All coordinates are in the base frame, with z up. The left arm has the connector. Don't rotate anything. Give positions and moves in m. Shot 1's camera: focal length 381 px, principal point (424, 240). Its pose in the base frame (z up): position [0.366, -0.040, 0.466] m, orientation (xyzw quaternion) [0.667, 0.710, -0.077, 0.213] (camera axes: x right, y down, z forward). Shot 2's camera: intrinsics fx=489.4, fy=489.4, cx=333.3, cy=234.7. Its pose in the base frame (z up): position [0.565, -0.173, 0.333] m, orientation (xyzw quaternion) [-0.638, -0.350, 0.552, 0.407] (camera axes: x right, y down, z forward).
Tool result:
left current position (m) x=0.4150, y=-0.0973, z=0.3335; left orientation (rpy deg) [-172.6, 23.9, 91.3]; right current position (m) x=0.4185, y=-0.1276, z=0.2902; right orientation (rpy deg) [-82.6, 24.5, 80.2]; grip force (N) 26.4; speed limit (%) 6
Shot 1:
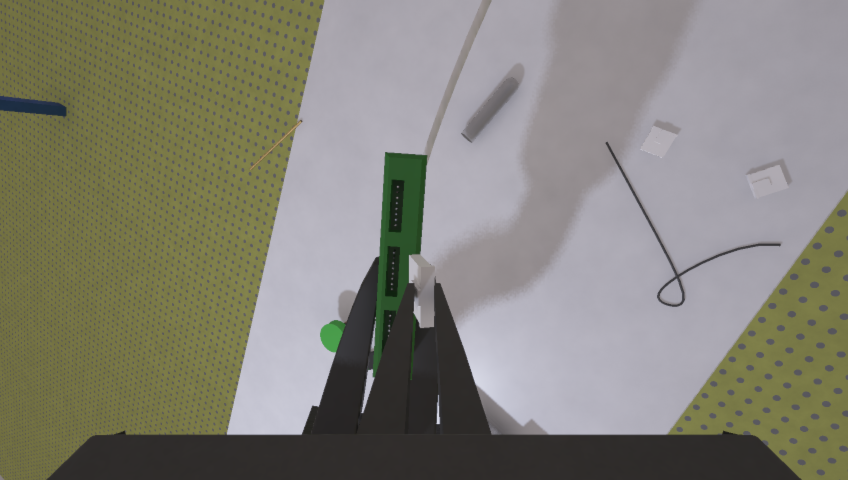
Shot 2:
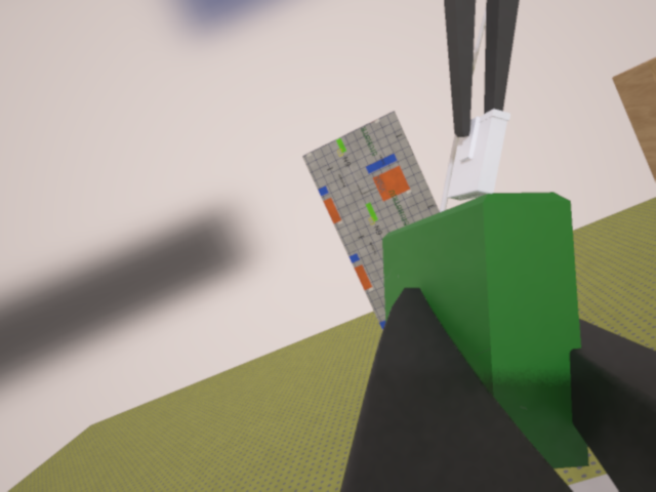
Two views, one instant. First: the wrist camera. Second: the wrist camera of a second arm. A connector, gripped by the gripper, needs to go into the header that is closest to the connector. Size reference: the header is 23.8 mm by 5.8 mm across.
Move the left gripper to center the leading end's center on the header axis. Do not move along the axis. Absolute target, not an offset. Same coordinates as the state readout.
x=0.4131, y=-0.1069, z=0.3376

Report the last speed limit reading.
6%
